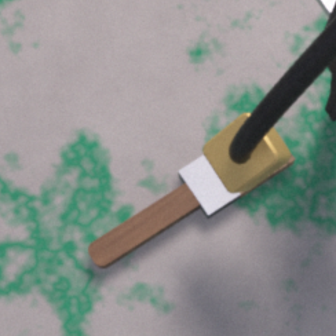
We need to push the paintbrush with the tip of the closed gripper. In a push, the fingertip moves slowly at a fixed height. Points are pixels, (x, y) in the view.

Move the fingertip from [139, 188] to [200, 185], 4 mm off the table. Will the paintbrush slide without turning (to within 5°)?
Yes.
